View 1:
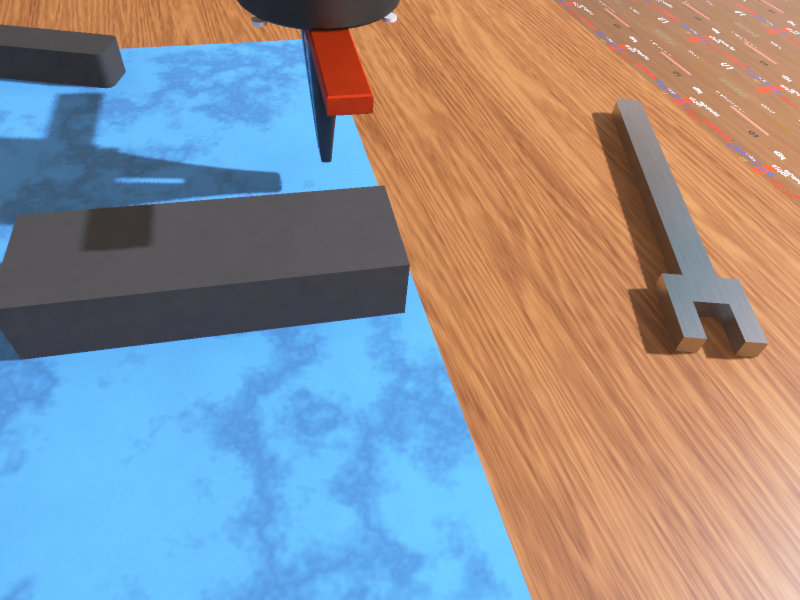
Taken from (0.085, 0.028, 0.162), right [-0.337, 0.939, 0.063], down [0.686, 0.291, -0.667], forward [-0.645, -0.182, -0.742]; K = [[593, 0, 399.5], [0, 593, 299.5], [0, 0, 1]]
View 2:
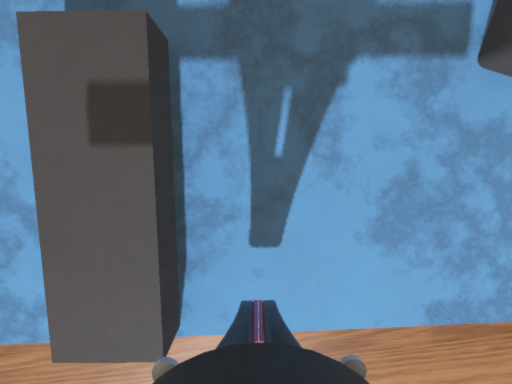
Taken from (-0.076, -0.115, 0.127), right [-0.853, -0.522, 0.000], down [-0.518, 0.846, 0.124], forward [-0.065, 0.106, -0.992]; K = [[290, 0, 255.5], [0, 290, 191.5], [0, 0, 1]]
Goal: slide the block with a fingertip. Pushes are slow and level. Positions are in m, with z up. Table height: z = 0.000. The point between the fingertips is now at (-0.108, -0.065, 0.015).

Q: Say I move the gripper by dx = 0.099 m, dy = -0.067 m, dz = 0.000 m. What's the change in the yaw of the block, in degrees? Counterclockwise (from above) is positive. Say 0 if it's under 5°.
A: 12

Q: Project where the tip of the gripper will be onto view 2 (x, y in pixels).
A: (121, 20)

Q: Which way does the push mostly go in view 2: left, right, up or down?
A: up

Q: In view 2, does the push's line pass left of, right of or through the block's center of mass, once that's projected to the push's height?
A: Right of it
